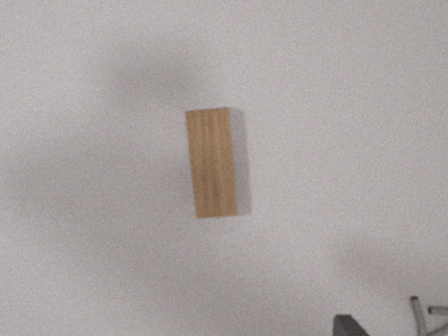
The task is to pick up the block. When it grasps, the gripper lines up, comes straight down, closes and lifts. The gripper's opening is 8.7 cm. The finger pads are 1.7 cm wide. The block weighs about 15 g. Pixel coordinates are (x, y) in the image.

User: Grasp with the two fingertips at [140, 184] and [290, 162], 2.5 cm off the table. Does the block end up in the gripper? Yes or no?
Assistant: No
